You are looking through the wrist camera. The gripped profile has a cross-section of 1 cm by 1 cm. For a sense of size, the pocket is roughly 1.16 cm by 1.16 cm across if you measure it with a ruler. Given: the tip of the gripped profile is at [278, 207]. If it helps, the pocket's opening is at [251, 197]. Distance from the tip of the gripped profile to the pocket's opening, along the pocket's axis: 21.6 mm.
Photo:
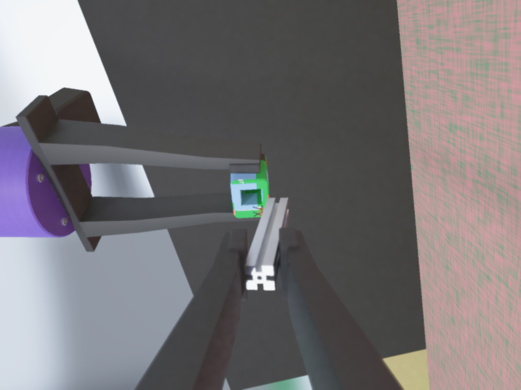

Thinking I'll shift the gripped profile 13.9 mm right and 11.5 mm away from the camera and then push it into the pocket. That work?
Not yet. That move goes the wrong way. Tilt the gripped profile's back end 10° right and 19° away from the camera, pivoting on its leading end. Twist it 4° clockwise, as seen from its back end. Move the gripped profile 13.9 mm left and 11.5 mm away from the camera. Then push it straight in.

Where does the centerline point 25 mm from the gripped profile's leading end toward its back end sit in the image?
[272, 231]

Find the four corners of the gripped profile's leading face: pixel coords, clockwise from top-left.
[267, 197], [288, 197], [289, 216], [269, 216]

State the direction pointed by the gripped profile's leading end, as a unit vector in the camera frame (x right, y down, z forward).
[0.16, -0.39, 0.91]

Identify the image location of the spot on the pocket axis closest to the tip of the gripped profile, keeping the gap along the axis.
[252, 225]

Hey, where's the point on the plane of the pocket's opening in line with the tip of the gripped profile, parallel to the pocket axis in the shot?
[275, 179]

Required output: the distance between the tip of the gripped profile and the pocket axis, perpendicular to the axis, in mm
18.1
